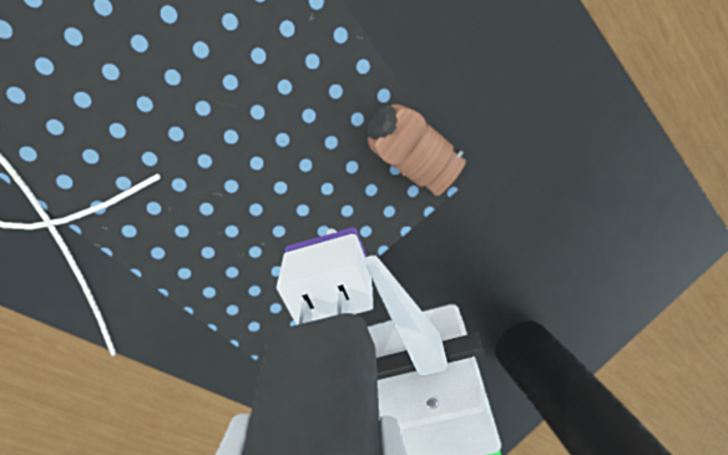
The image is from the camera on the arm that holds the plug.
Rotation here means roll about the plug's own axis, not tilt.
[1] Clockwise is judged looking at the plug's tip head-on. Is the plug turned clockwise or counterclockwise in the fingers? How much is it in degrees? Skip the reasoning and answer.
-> clockwise, 19 degrees
